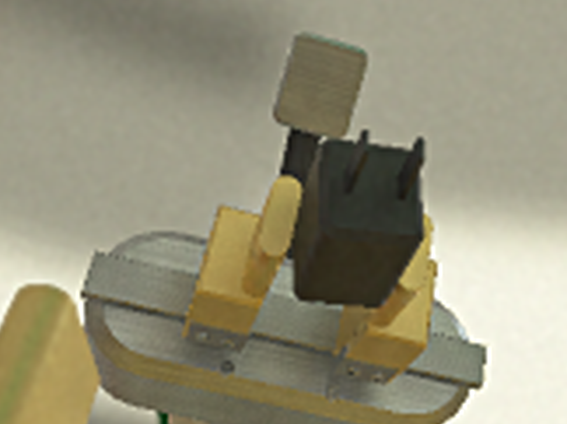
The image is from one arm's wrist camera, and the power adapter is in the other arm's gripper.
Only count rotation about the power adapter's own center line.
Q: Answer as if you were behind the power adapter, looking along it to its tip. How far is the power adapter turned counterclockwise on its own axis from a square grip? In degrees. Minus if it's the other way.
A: -9.0
